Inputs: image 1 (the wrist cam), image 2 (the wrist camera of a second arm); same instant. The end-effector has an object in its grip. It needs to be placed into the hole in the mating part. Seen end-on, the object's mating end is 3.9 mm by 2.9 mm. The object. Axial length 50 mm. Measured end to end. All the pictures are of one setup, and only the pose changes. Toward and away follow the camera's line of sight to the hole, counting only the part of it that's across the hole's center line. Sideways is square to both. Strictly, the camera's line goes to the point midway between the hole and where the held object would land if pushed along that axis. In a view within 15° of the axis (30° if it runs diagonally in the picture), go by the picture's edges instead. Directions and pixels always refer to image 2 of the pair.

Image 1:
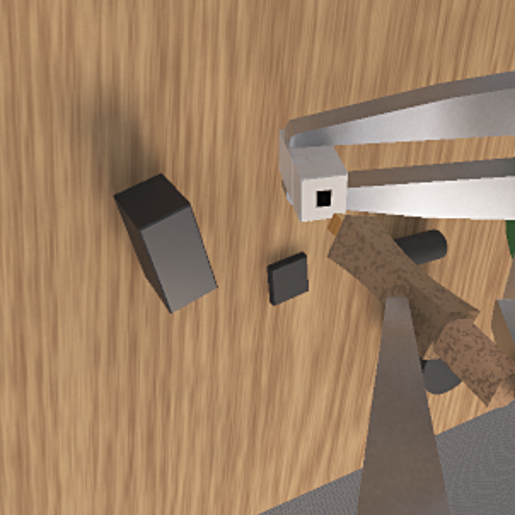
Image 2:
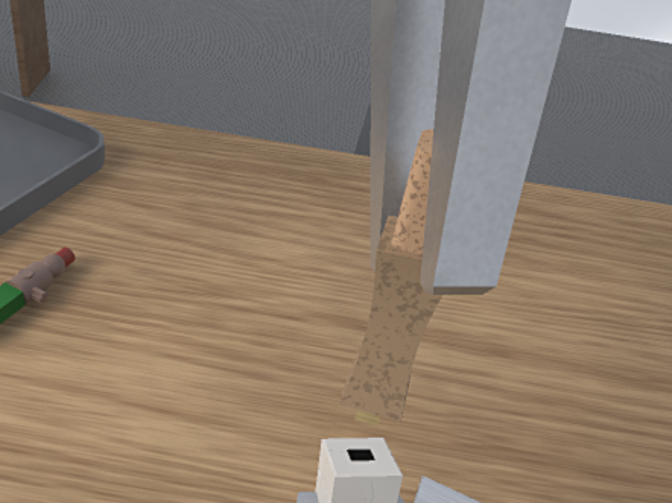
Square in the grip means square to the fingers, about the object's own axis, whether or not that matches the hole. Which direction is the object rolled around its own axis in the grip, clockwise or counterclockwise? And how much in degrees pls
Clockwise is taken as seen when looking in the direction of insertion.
Clockwise, 25°

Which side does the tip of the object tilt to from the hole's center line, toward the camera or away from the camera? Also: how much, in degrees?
Away, 16°

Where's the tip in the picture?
[367, 417]

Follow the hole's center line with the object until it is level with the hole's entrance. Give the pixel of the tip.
[361, 455]

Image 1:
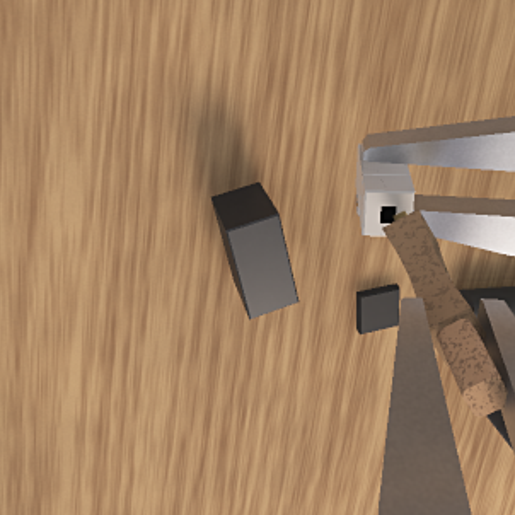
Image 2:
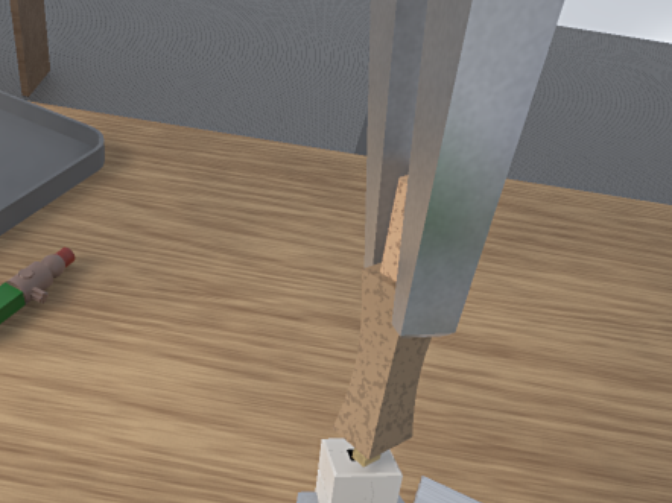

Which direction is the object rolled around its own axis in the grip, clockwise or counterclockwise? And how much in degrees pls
Counterclockwise, 30°

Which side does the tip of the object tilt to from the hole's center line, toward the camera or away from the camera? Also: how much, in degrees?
Away, 7°

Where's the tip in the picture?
[365, 458]

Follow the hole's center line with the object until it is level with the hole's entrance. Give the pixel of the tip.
[364, 465]

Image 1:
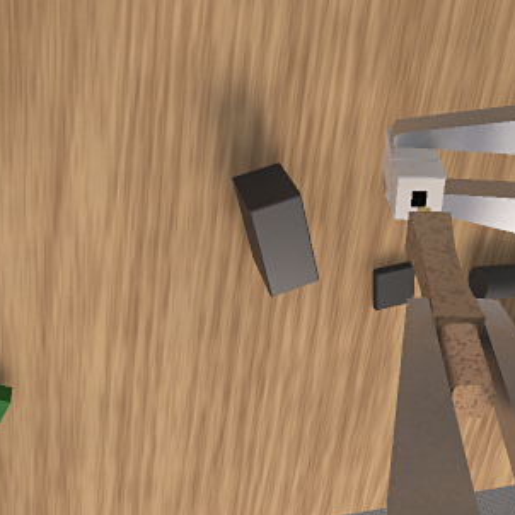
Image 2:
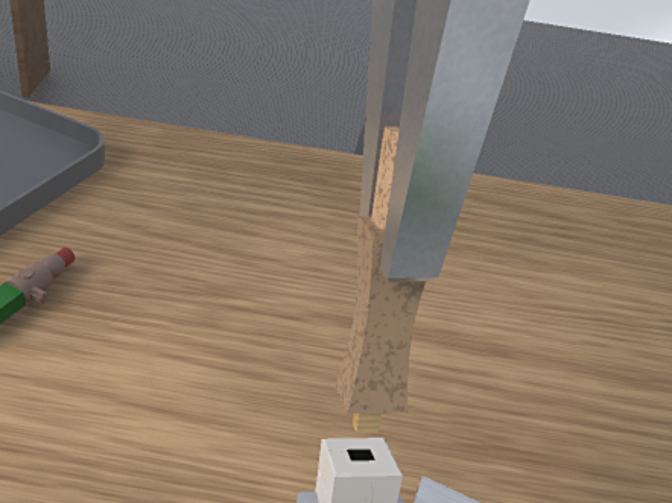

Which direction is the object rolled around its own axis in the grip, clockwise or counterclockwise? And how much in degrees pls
0°

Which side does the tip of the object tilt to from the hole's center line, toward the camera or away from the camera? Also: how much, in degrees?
0°

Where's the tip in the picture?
[365, 428]

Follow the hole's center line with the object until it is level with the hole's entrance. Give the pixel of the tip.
[360, 455]

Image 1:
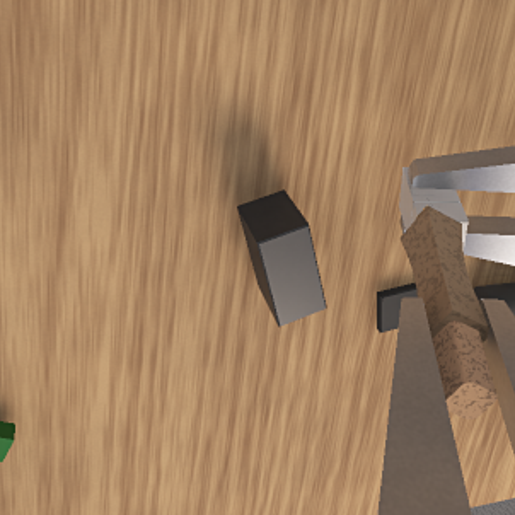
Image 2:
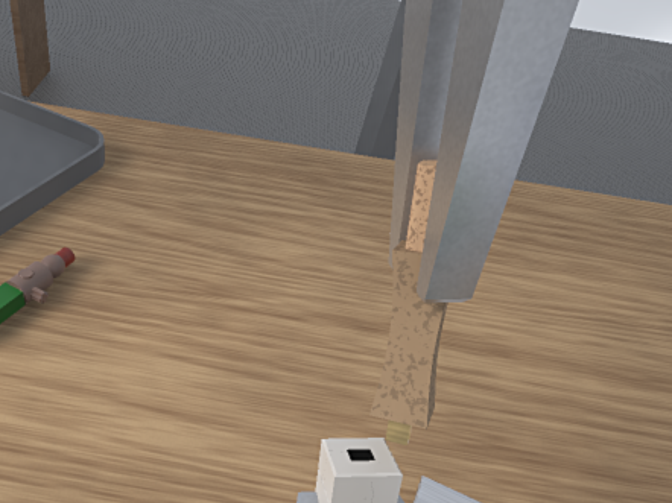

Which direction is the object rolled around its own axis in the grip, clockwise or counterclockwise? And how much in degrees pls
Clockwise, 30°

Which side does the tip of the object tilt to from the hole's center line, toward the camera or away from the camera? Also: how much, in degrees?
Toward, 3°

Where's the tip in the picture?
[397, 439]

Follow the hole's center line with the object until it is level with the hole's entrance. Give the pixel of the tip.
[397, 440]

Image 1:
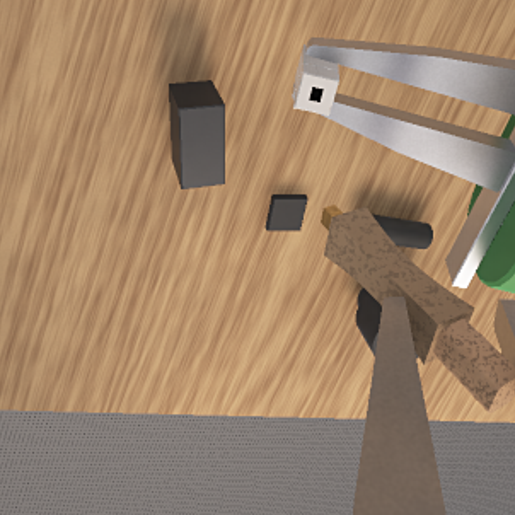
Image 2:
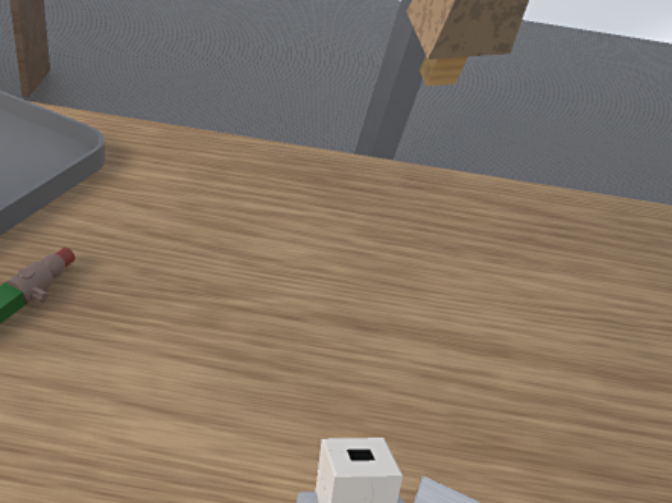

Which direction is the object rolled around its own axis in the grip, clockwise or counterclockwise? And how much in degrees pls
Clockwise, 9°

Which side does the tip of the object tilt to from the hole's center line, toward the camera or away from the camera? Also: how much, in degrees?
Away, 33°

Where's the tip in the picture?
[437, 77]

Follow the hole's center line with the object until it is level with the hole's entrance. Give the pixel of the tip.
[370, 459]
